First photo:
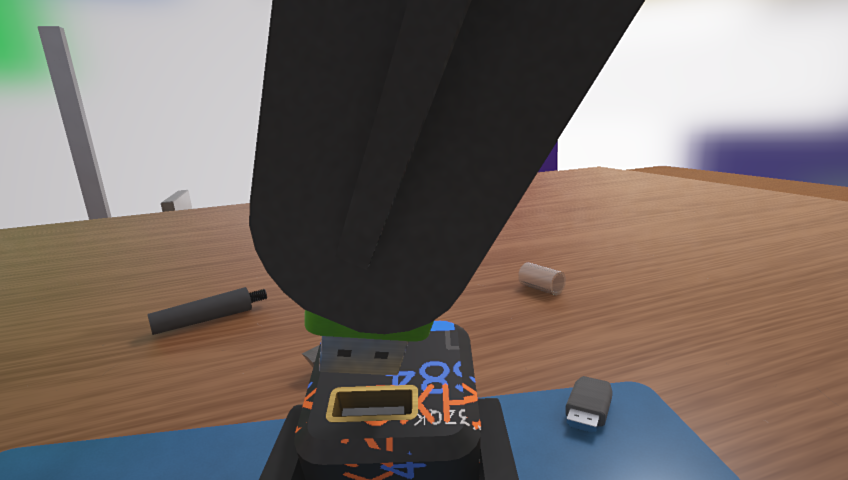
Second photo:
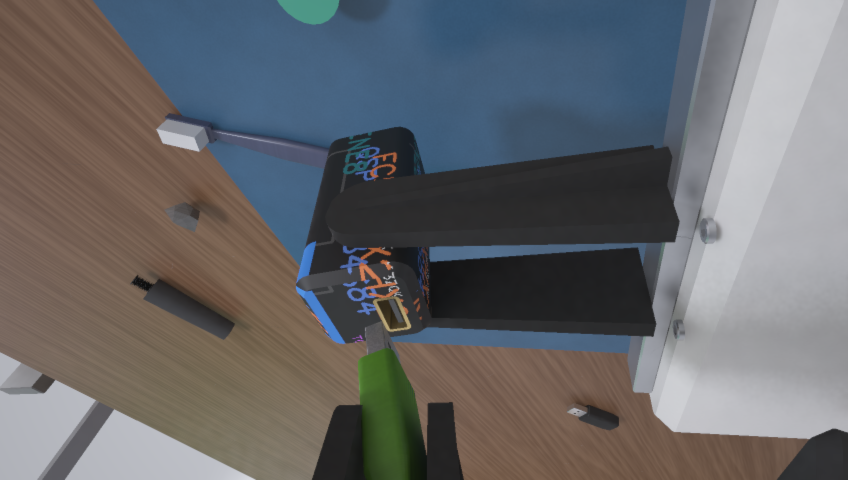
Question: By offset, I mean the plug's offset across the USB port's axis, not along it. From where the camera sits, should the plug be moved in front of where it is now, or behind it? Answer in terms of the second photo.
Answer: in front

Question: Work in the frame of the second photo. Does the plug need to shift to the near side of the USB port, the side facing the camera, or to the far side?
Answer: near

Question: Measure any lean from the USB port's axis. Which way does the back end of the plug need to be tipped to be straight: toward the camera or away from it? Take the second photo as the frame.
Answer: The back end needs to be tipped away from the camera.

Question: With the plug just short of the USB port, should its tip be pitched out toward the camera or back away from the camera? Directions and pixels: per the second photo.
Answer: Out toward the camera

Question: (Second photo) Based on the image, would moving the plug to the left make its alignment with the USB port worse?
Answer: Yes

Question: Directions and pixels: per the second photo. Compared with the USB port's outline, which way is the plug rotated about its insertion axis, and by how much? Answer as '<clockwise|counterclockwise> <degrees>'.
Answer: counterclockwise 4

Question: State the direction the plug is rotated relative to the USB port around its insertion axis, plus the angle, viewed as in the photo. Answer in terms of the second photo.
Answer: counterclockwise, 4°

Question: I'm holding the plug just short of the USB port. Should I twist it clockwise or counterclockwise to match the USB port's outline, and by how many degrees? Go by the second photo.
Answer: Clockwise, 4 degrees.

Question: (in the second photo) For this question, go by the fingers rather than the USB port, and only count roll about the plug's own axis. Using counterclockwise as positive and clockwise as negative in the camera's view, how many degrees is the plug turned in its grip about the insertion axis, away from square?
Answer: +17°

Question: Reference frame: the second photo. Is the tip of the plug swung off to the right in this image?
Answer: No.
